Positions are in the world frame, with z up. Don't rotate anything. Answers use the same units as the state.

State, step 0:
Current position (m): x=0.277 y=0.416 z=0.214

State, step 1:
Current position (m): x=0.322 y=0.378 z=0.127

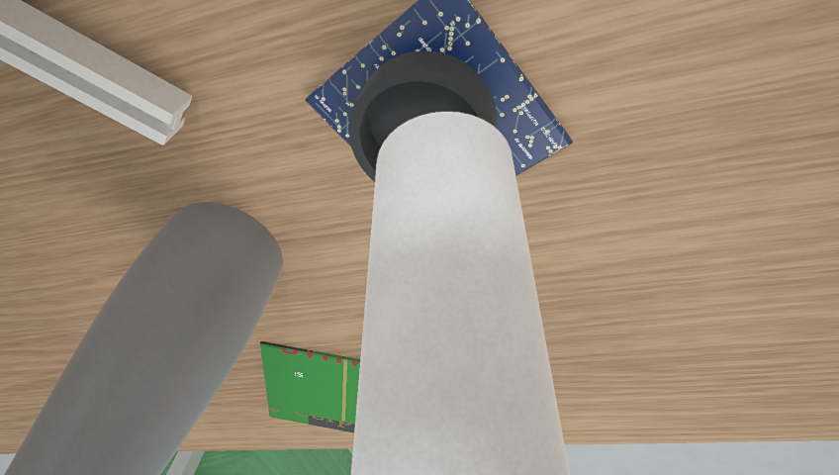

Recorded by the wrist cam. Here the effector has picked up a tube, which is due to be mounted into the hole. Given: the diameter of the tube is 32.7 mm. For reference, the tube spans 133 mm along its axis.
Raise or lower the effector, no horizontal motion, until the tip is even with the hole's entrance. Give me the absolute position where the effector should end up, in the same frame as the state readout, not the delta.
x=0.322 y=0.378 z=0.112
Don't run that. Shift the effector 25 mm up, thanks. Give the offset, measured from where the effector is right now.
x=0.000 y=0.000 z=0.025
